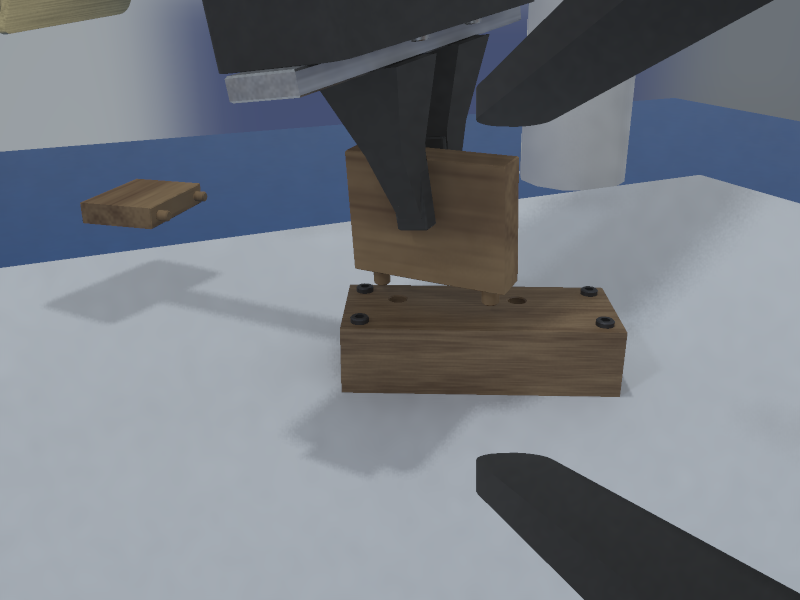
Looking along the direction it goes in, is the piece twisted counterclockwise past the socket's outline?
No.
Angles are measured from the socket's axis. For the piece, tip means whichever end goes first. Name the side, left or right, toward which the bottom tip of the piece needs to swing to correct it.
left
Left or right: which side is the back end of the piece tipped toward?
Left
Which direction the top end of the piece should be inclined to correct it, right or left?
It should be inclined to the right.
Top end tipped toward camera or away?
toward
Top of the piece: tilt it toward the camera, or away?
Away
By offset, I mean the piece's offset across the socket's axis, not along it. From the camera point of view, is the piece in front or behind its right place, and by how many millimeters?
In front, 2.7 mm
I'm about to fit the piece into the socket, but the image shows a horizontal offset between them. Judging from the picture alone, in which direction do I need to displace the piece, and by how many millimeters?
Right, 7.3 mm.
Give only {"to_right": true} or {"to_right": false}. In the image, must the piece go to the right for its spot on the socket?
{"to_right": true}
